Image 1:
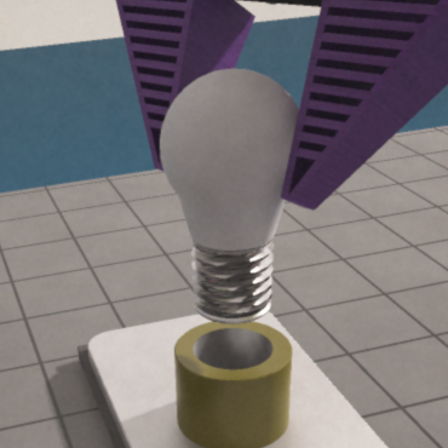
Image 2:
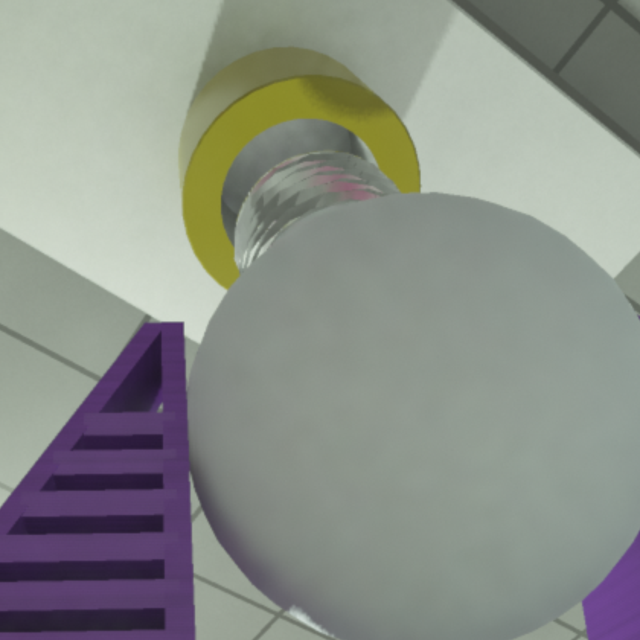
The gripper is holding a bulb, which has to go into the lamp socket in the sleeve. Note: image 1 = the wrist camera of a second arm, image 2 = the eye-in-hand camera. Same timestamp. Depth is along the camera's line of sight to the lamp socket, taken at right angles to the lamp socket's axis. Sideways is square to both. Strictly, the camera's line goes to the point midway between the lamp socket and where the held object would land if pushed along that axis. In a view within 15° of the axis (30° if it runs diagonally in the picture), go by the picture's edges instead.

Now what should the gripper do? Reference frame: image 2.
It's lined up and straight, so slide it straight in.
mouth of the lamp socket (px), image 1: (232, 348)
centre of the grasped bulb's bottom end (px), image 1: (232, 306)
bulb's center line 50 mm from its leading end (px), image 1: (232, 157)
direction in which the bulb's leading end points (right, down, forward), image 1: [0.05, 0.84, 0.53]
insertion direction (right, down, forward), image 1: [0.05, 0.85, 0.53]
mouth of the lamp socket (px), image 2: (301, 202)
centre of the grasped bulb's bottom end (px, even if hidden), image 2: (317, 233)
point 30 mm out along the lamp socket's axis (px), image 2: (333, 270)
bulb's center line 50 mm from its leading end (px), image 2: (398, 404)
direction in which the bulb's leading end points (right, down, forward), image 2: [-0.01, -0.52, 0.85]
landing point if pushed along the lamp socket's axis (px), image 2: (301, 200)
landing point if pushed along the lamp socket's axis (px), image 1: (232, 348)
